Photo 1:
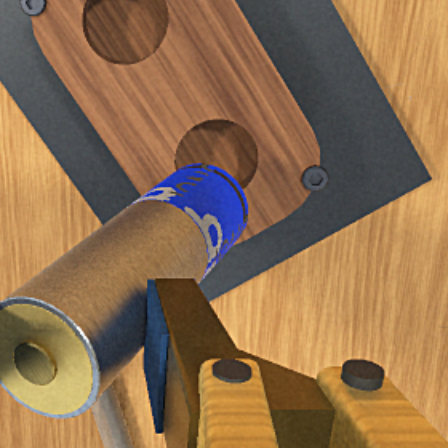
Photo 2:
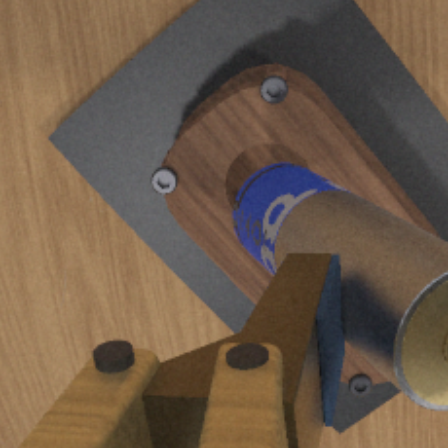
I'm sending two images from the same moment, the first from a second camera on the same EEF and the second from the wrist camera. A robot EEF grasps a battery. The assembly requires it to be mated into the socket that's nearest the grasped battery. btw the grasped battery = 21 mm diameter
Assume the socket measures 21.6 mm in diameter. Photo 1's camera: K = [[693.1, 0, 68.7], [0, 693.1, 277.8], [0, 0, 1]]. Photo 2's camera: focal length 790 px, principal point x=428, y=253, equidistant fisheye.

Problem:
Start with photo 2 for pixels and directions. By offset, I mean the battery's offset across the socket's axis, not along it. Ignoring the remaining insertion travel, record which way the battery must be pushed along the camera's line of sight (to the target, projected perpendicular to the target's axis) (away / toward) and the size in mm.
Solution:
Away, 5 mm

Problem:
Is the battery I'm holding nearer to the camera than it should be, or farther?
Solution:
It's nearer than it should be.

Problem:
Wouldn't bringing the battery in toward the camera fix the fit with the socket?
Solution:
No

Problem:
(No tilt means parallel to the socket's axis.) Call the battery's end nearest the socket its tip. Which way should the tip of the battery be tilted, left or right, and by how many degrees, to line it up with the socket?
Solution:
Right, 20 degrees

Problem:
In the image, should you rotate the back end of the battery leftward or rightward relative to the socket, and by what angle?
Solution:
Leftward, 20°

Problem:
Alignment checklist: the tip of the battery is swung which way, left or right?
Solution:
left

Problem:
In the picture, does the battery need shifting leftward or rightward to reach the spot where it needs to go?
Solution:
It needs shifting leftward.

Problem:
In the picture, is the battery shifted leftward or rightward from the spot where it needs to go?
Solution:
It's shifted rightward.

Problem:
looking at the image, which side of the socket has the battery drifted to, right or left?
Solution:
right

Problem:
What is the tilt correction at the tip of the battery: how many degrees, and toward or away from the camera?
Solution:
7° toward the camera

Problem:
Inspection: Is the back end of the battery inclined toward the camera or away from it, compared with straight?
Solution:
The back end is inclined 7° toward the camera.
